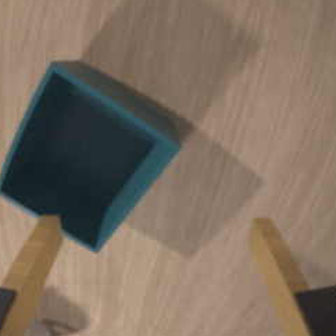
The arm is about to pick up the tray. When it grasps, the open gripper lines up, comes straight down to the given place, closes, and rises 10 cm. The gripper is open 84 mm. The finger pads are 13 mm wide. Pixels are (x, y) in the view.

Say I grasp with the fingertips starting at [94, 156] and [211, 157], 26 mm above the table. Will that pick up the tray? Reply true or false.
true
